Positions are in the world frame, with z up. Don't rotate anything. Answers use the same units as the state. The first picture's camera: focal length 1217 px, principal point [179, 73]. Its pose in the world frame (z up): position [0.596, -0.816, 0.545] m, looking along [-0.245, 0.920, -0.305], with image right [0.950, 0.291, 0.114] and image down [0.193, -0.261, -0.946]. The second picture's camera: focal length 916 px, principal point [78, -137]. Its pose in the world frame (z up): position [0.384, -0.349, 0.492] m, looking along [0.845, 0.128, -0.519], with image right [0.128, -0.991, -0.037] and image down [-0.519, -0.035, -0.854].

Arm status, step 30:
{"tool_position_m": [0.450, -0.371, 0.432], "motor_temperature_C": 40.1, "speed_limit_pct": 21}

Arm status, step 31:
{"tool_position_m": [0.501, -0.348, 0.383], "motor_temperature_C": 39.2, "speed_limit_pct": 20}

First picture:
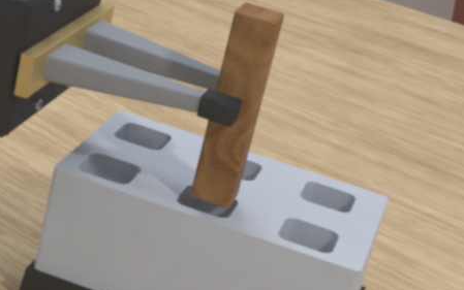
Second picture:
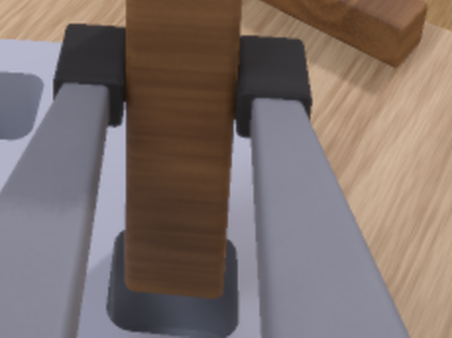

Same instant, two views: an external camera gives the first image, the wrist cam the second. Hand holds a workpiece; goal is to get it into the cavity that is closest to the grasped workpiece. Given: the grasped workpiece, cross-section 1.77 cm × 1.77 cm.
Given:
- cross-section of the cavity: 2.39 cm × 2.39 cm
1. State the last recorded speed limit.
20%
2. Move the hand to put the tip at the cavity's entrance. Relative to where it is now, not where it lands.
[-0.002, 0.000, -0.003]
